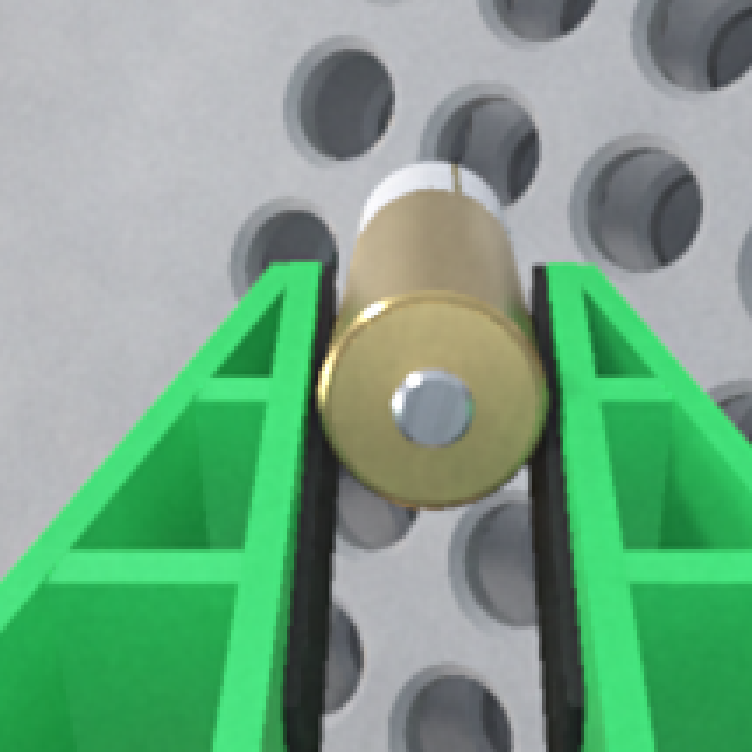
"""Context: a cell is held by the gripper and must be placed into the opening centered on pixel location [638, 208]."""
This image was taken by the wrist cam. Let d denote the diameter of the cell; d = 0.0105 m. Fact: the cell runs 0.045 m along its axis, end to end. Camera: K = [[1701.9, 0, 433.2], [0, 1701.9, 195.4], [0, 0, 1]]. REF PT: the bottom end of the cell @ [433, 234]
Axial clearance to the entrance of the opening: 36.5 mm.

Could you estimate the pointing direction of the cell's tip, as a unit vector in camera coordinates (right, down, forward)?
[0.00, -0.15, 0.99]

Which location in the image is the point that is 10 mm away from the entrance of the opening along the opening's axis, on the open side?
[592, 195]

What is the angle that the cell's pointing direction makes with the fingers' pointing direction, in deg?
26 degrees

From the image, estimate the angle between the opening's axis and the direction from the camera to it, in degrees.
24 degrees

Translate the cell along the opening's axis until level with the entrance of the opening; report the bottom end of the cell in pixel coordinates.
[633, 275]

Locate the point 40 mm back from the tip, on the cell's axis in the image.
[433, 381]

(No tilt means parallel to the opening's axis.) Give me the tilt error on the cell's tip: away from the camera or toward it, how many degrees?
Away from the camera, 33°

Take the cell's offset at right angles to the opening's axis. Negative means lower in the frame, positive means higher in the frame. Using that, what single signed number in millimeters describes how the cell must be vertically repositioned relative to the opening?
+6.0 mm

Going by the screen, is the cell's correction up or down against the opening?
The correction is up on the screen.

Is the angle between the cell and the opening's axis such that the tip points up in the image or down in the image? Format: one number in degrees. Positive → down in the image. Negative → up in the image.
-8

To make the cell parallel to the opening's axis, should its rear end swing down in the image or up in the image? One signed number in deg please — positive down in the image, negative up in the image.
-8
